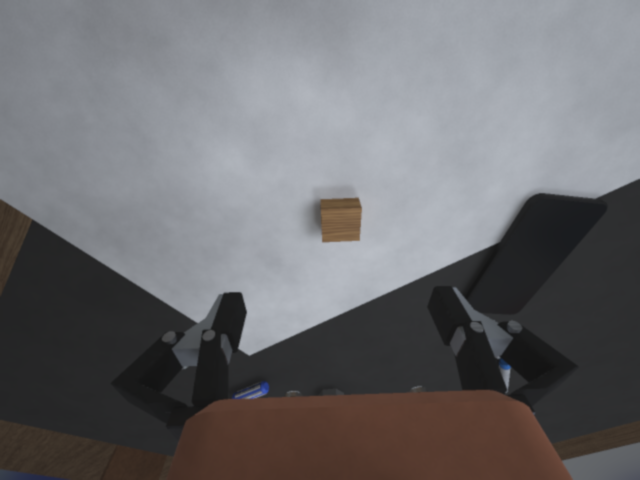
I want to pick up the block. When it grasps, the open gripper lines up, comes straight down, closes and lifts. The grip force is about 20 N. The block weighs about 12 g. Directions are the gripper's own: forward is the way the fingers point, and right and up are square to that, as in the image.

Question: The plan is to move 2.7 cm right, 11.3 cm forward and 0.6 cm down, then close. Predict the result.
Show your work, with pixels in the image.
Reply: Open fingertips: (306, 201) and (410, 198)
Their height above the table: 1.0 cm
Way in: clear.
The fingers overlap it by 0.8 cm from their tips.
They meet a corner or a slope.
That's too steep for friction to hold.
Answer: It slips out as the fingers close.

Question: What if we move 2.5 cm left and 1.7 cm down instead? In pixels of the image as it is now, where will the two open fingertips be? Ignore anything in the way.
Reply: (200, 326) and (373, 320)

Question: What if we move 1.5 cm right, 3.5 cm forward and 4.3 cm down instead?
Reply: (289, 304) and (418, 300)

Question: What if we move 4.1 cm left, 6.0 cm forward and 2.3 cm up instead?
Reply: (189, 200) and (335, 197)

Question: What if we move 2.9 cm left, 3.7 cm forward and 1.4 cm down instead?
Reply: (213, 273) and (356, 269)
